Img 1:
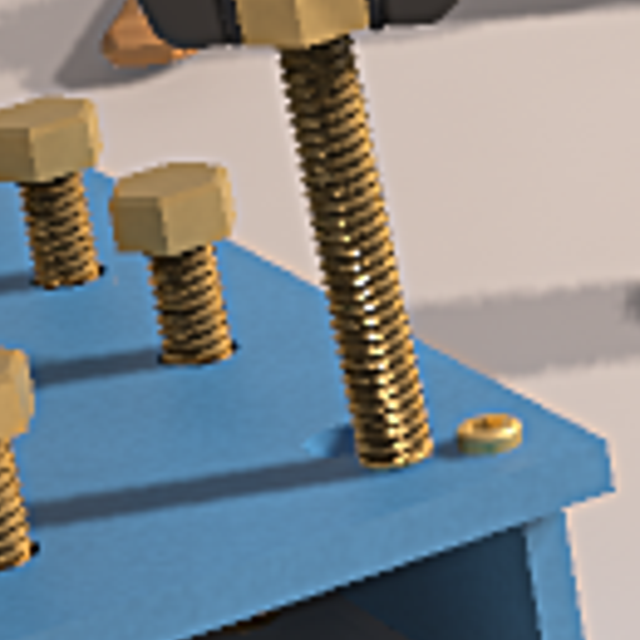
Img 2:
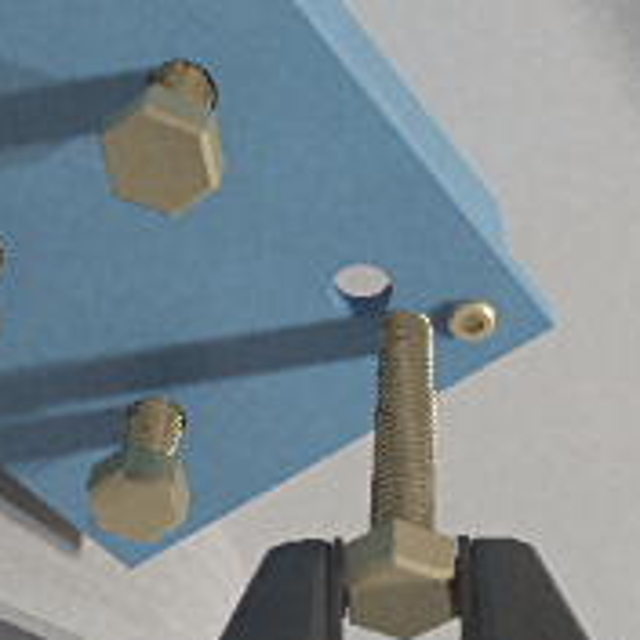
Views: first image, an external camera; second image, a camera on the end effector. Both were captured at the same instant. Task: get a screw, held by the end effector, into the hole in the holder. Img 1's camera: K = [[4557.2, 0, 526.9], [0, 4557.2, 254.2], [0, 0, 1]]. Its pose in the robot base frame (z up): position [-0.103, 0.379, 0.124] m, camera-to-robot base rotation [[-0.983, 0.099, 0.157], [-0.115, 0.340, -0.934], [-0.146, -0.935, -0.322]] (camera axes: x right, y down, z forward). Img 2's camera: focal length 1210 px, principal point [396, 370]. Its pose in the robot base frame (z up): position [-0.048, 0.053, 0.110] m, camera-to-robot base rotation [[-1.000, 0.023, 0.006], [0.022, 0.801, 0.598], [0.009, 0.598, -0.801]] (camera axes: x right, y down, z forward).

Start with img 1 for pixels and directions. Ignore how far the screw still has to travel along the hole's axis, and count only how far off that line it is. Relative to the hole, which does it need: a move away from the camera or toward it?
away
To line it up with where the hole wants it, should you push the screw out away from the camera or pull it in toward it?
Push out
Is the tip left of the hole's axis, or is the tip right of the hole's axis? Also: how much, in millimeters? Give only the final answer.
3.0 mm right
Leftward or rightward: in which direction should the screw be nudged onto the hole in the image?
Leftward
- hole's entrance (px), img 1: [346, 440]
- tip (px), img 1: [396, 456]
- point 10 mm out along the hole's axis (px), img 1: [321, 295]
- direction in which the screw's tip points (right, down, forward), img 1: [0.17, 0.93, 0.33]
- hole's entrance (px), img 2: [361, 291]
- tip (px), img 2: [406, 330]
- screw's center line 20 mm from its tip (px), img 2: [403, 479]
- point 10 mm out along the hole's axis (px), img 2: [359, 358]
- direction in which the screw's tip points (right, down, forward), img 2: [0.02, -0.61, 0.80]
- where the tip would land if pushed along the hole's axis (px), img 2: [406, 329]
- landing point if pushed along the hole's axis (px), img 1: [396, 459]
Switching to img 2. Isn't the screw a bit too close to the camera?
No
